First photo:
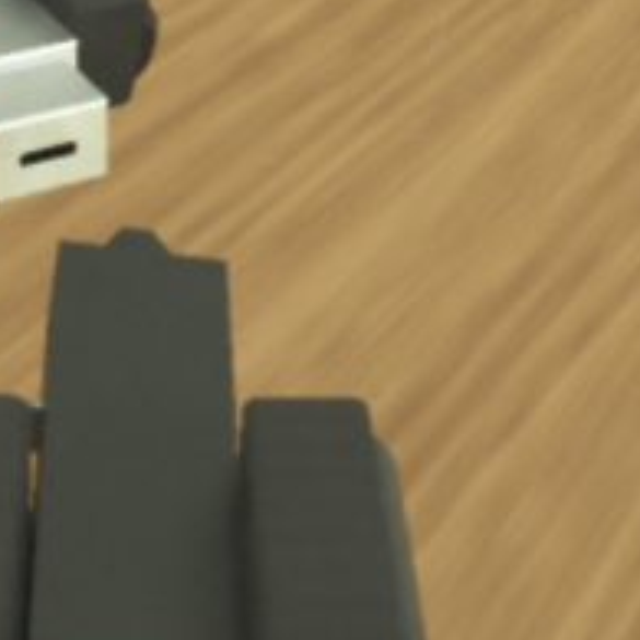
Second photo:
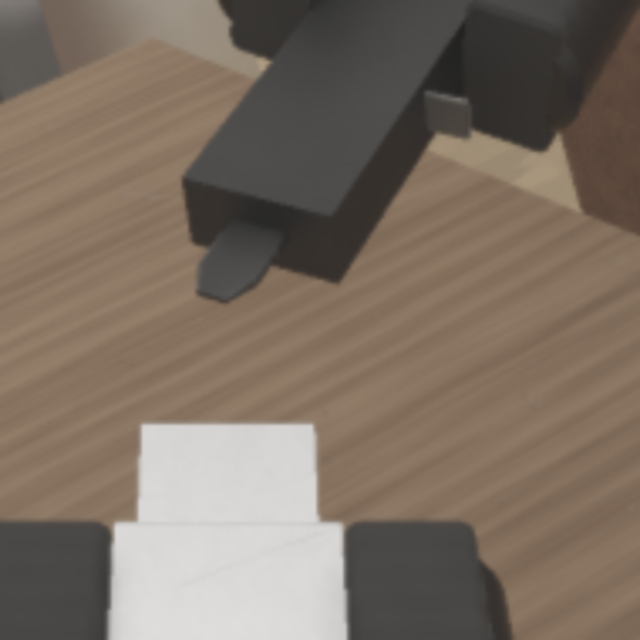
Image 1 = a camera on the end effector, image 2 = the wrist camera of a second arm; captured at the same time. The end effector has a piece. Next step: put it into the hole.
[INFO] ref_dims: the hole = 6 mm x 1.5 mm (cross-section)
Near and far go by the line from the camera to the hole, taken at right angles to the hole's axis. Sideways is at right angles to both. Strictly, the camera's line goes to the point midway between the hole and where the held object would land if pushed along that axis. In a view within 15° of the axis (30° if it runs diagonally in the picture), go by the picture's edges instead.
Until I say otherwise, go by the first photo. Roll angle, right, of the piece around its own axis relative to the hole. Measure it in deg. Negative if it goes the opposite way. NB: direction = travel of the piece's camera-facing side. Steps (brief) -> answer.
Across its tip, its midline runs from [121, 229] to [153, 233]
Matched to the hole, that would run from [120, 231] to [154, 231]
So it's rolled about 8° right
Answer: 8

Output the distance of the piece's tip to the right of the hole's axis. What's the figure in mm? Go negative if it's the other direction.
0.9

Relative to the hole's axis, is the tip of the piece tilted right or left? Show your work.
Tip at [137, 231]
30 mm back along its center line: [134, 464]
If it were straight, that would be at [325, 425]
The difference has a component of 164.1 px left
At about 14.21 px/mm, that's 164.1 / 14.21 = 11.5 mm
Its back end leans asin(11.5 / 30) = 23° that way, so its tip points right
Answer: right

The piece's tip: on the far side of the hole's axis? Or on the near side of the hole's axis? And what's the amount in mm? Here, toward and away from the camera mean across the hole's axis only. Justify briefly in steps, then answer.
The first photo: tip at [137, 231], hole at [48, 153]
The second photo: tip at [211, 297], hole at [227, 456]
Let g be the gap along the axis, d the offset away from the first photo's camera, and s the offset to the right in the first photo
s ≈ 0.9 mm
In the first photo it looks 10.0 mm out along the axis: 0.61 g + 0.8 d = 10.0
In the second photo it looks 11.9 mm out along the axis: 0.79 g - 0.49 d + 0.37 s = 11.9
Solving: g = 15.2 mm, d = 0.9 mm
Answer: far side, 0.9 mm

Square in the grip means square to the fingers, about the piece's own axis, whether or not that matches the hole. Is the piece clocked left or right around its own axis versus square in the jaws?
right
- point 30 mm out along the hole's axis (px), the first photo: [208, 321]
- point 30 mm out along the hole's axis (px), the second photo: [227, 162]
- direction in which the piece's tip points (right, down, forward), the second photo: [-0.46, 0.47, -0.75]
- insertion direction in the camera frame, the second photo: [0.00, 0.56, -0.83]
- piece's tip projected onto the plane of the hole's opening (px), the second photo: [210, 457]
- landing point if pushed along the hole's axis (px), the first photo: [61, 152]
